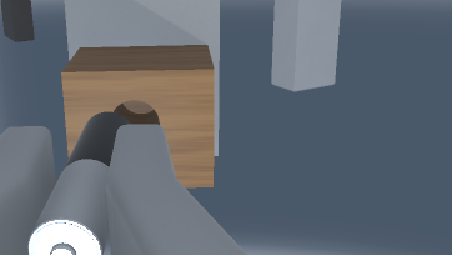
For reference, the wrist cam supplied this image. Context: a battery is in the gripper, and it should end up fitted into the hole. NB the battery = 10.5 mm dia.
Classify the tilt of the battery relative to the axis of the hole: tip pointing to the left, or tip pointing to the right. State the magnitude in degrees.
2° right
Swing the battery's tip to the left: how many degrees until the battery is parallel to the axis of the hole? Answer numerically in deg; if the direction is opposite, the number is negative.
+2
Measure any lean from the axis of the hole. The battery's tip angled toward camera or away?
toward
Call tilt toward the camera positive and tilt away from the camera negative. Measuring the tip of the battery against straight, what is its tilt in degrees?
+3°
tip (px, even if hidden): [109, 135]
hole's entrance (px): [134, 124]
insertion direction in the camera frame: [0.03, -0.36, 0.93]
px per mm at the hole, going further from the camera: 4.3
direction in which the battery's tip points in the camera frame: [0.07, -0.40, 0.91]
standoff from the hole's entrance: 10.4 mm
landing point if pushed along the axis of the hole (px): [114, 120]
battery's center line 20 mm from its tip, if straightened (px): [98, 173]
